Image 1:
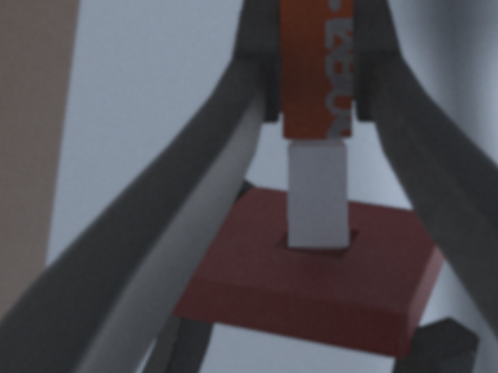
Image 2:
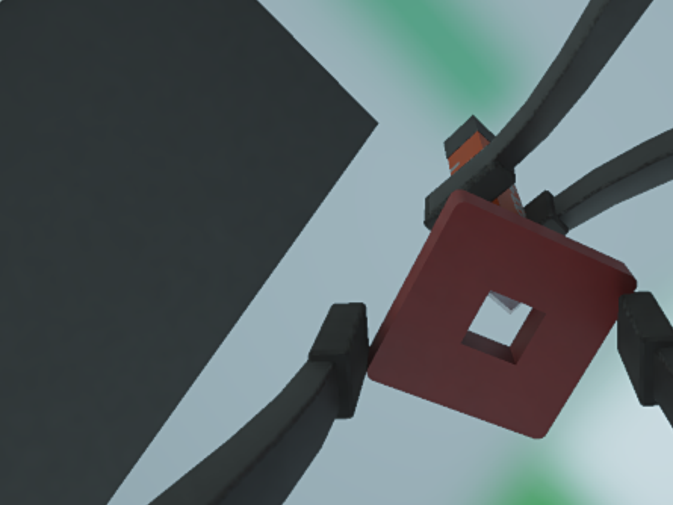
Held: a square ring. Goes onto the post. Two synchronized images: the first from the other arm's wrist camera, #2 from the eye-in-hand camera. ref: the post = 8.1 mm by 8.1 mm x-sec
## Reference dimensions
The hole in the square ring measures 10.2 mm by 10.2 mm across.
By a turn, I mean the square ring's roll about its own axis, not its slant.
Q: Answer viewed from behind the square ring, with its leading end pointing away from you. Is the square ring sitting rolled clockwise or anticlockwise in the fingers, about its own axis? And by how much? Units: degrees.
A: Clockwise, 30°
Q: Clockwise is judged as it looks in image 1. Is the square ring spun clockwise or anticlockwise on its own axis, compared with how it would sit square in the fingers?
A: Anticlockwise
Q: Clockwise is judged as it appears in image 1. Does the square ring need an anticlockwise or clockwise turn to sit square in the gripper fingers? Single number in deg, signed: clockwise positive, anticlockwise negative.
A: 30
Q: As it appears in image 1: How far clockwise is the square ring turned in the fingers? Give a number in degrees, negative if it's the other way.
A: -30
